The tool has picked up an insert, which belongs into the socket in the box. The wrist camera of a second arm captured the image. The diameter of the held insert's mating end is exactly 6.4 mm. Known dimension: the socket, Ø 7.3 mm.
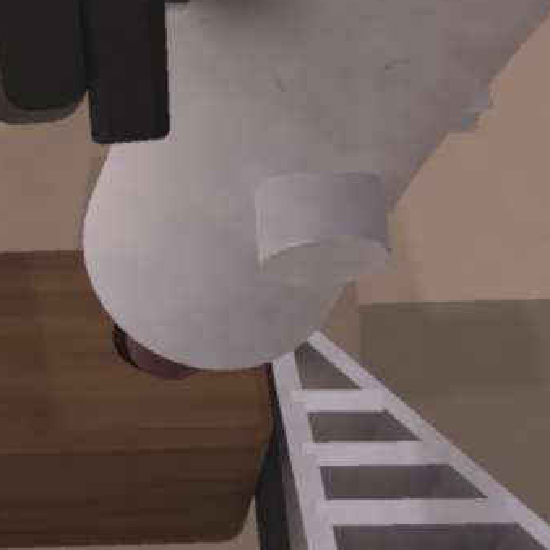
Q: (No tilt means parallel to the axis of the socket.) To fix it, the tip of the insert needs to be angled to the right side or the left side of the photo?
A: It needs to be angled to the right side.
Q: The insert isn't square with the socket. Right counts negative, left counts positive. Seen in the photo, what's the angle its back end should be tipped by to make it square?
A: 7°
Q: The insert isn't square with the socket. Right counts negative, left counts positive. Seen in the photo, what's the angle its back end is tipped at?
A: -7°
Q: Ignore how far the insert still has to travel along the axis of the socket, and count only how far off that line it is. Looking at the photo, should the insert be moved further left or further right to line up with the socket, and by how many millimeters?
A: Further left, 1.0 mm
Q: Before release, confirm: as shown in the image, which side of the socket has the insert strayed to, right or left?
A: Right
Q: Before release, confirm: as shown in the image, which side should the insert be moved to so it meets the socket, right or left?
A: Left
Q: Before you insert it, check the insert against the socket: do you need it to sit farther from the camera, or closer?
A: Farther
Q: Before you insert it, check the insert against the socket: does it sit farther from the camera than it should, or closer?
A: Closer
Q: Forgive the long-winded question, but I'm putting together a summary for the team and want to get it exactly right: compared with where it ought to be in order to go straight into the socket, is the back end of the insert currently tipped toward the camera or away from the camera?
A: Toward
